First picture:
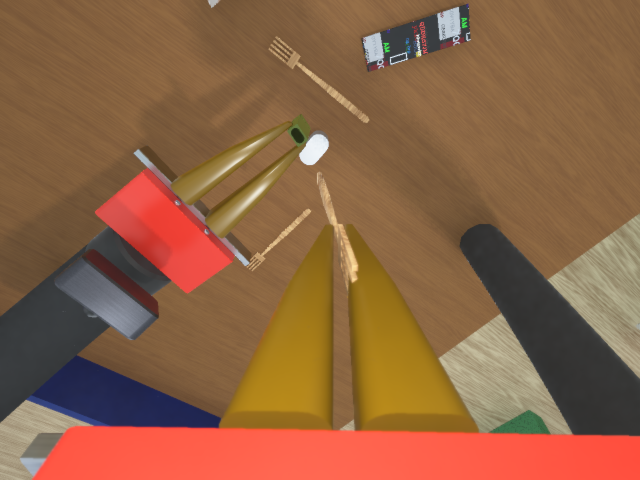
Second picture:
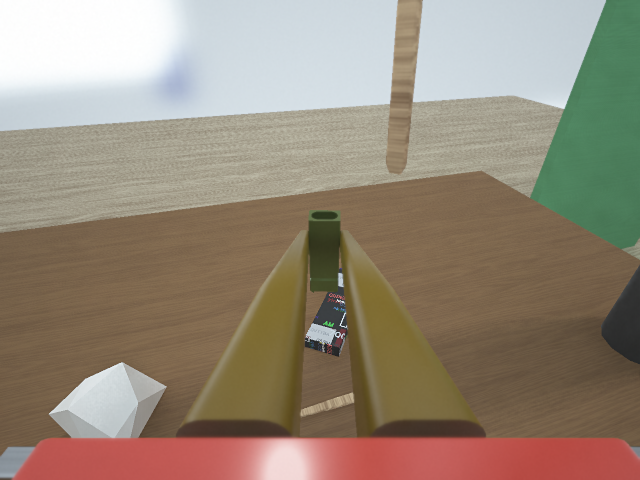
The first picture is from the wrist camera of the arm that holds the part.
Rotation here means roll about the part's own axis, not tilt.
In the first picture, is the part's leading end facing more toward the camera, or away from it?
Away
